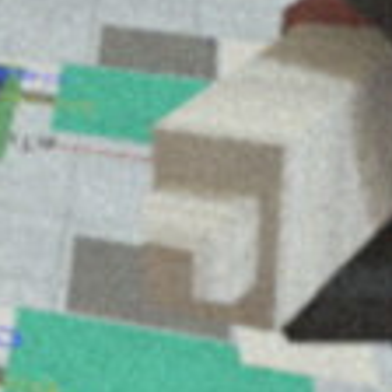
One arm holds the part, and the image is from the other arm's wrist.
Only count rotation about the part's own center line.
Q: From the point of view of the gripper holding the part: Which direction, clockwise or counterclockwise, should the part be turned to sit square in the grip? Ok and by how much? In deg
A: Counterclockwise, 19.9 degrees

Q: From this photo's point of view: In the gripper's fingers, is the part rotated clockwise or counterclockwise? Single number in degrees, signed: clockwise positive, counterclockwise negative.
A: -19.9
